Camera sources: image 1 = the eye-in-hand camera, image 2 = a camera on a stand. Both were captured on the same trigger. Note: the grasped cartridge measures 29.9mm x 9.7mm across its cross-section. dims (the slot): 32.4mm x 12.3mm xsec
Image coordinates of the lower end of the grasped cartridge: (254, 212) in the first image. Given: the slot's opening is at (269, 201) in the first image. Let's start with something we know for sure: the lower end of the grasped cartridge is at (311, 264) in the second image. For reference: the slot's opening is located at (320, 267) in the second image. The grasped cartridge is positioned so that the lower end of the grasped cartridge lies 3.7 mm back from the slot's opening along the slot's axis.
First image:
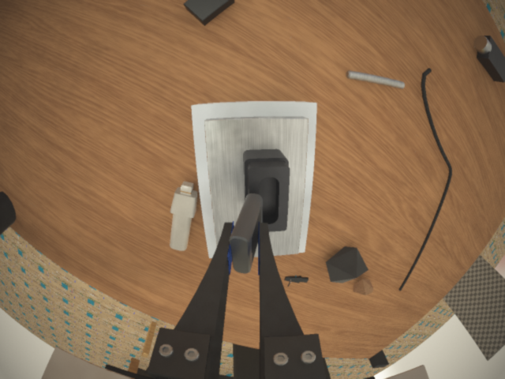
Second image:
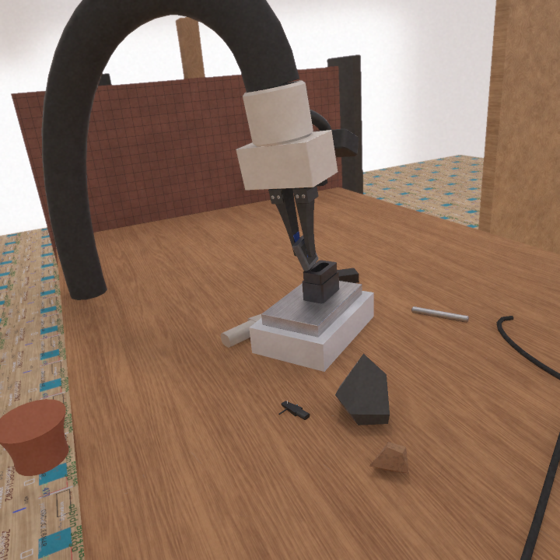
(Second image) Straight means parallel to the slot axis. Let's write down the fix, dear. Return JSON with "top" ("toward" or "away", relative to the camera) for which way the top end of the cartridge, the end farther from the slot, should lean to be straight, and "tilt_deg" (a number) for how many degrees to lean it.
{"top": "away", "tilt_deg": 2}
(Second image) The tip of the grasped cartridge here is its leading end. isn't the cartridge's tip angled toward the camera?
no
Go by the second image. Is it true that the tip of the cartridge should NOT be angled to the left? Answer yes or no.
no
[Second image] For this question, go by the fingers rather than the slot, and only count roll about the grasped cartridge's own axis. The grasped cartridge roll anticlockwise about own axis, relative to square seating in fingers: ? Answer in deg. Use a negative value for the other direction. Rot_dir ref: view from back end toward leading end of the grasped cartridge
1
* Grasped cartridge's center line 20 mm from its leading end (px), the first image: (247, 236)
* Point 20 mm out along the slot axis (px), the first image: (274, 218)
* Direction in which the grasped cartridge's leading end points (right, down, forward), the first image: [0.22, -0.57, 0.79]
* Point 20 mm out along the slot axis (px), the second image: (319, 251)
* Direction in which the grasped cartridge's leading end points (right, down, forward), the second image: [0.42, 0.83, 0.37]
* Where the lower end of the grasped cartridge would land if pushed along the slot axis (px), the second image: (311, 267)
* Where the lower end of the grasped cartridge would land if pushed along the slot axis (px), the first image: (254, 209)
